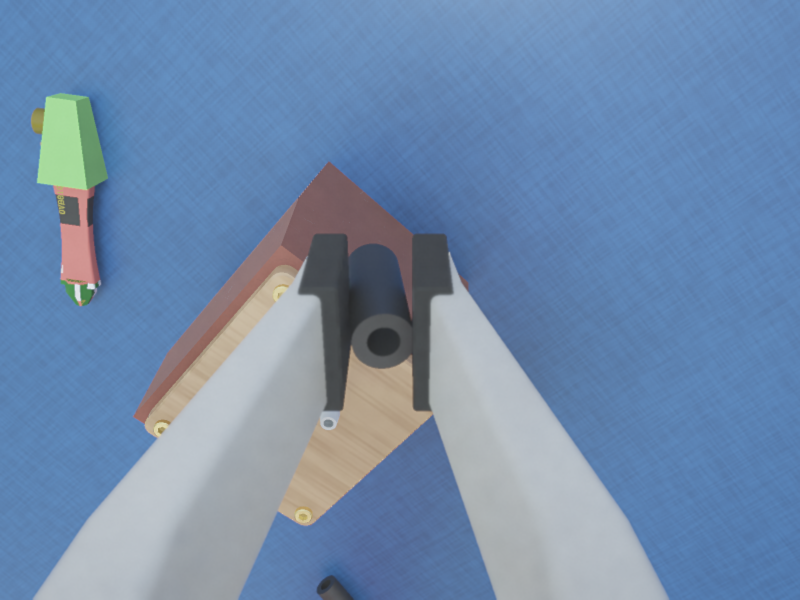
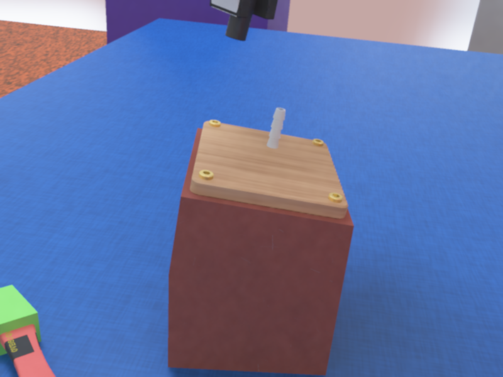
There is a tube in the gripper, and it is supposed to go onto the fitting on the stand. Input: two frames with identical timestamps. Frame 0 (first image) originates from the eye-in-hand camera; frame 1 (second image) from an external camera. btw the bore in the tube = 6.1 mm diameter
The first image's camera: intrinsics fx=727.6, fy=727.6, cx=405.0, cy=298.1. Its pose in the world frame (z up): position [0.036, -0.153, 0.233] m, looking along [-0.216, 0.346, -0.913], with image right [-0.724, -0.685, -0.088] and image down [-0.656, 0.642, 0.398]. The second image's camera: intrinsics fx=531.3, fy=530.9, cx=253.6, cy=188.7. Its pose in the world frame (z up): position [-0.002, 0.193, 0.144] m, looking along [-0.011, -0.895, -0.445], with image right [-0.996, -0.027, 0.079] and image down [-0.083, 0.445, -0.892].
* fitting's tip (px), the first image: (328, 423)
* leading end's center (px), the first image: (372, 267)
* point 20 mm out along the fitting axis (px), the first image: (320, 473)
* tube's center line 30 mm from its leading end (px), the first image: (383, 339)
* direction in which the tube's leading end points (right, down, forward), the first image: [-0.11, -0.47, 0.88]
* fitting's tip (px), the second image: (280, 109)
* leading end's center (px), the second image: (235, 38)
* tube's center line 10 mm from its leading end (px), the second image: (240, 19)
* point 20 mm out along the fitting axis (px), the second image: (290, 67)
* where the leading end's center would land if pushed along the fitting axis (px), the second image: (229, 71)
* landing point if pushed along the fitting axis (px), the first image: (375, 233)
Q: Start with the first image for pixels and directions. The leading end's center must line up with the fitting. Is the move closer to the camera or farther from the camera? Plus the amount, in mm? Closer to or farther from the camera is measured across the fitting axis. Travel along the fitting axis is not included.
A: farther, 57.4 mm
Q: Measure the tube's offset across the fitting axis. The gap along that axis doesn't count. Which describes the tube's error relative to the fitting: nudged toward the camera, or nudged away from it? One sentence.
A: It's nudged toward the camera.
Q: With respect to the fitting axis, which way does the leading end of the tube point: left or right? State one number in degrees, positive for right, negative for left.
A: -6
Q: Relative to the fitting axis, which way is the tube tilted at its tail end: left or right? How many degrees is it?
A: right, 6°
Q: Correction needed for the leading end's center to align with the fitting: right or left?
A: left
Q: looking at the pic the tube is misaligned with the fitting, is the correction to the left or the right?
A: to the left
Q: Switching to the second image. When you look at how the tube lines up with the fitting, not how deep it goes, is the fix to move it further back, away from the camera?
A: No
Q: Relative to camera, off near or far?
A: Far
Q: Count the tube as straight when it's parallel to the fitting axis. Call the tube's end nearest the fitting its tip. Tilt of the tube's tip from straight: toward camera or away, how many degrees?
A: Toward, 4°
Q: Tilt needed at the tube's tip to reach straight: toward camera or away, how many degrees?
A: Away, 4°
